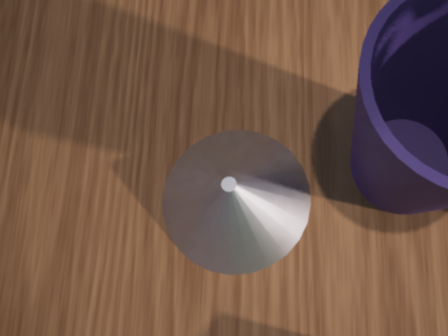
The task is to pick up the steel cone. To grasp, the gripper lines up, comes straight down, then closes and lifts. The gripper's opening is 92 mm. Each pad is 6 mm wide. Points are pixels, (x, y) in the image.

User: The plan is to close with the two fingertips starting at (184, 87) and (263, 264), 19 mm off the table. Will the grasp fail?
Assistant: Yes.
